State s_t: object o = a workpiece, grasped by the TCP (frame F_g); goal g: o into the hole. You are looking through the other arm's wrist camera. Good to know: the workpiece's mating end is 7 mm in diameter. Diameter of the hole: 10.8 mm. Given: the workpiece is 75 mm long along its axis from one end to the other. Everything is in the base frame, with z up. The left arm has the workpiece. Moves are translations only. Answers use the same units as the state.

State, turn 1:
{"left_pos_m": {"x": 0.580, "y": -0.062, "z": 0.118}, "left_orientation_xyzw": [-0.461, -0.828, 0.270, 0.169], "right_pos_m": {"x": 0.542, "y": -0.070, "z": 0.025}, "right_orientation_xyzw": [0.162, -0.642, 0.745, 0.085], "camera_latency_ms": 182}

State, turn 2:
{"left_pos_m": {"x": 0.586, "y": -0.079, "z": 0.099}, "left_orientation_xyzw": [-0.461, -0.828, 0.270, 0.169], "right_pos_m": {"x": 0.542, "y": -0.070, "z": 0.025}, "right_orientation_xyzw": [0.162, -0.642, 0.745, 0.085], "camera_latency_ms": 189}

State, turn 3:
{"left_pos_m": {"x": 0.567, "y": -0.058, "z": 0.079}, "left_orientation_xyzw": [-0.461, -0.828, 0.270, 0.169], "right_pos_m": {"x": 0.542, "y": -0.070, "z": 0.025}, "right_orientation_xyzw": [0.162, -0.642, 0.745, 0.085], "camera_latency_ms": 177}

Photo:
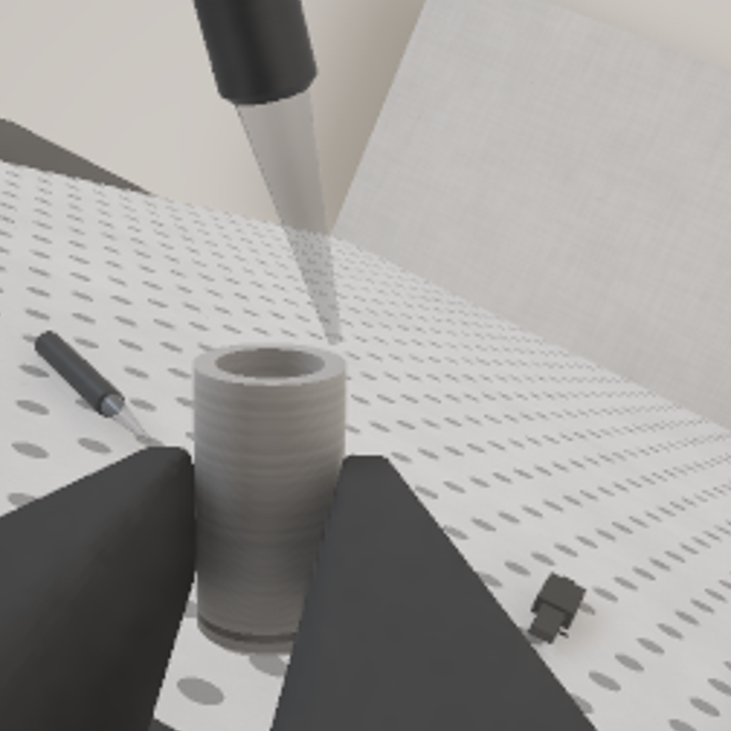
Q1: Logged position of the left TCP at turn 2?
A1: {"x": 0.586, "y": -0.079, "z": 0.099}
